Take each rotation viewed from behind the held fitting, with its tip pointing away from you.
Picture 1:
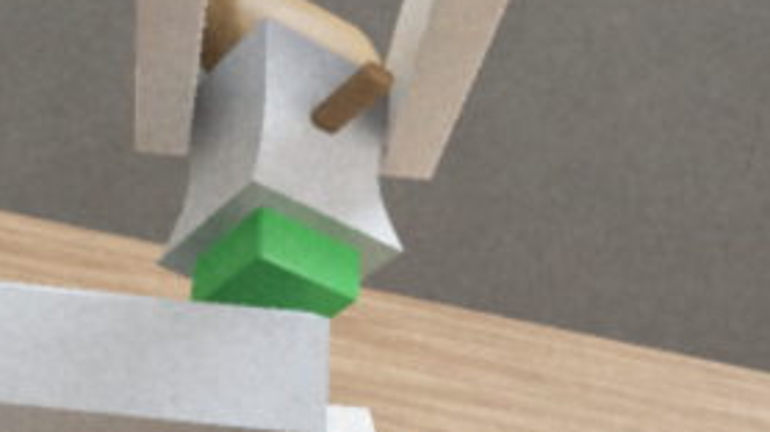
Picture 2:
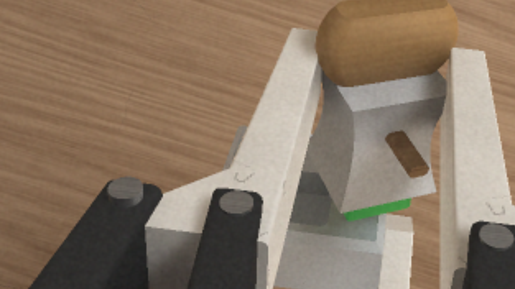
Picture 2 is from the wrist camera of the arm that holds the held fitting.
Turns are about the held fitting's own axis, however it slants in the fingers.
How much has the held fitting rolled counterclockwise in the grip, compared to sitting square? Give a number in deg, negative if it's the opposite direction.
28.0
